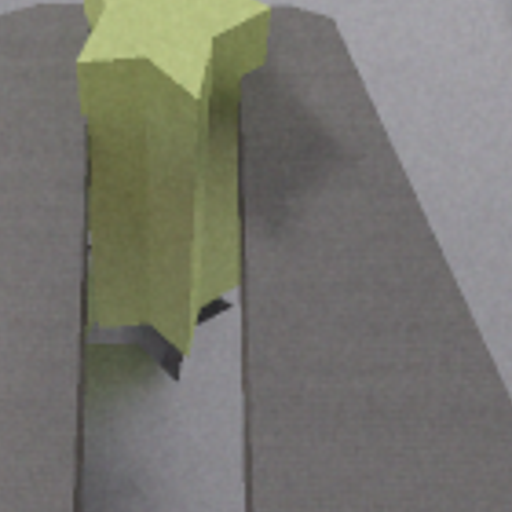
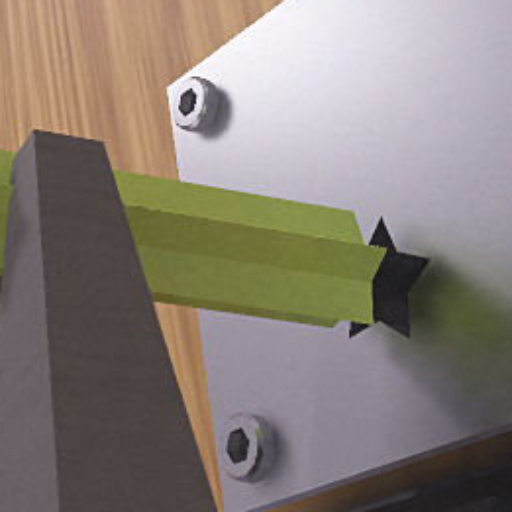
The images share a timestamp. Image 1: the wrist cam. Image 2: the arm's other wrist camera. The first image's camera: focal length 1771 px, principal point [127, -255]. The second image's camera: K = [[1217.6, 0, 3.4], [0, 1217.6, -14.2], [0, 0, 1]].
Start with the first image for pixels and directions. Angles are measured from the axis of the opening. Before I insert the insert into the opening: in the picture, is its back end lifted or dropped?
Lifted
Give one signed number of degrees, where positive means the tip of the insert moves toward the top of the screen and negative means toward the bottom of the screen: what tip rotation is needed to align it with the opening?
4
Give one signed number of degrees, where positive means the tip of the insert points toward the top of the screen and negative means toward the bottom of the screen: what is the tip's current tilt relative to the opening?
-4
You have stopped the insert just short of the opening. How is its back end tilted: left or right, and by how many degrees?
Left, 14°
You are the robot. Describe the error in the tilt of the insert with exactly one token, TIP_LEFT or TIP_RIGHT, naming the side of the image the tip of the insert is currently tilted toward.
TIP_RIGHT
